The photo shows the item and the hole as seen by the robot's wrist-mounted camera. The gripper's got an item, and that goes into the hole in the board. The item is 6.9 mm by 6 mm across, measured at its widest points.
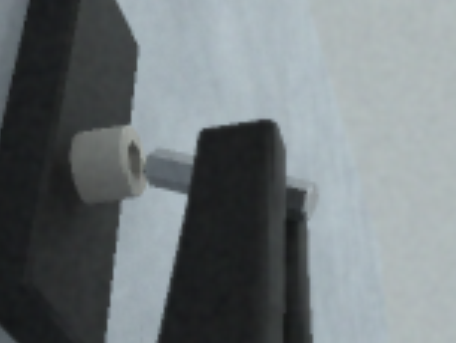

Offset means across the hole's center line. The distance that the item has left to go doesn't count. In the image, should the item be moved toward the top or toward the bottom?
Top
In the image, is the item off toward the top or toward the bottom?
Bottom
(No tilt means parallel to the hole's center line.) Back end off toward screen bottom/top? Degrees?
Toward screen bottom, 19°
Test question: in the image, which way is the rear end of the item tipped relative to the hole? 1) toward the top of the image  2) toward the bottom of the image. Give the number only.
2
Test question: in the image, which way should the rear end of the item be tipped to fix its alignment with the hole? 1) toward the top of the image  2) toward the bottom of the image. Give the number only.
1
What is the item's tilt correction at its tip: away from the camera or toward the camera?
The tip needs 11° toward the camera.
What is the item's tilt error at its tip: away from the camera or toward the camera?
The tip is off by 11° away from the camera.
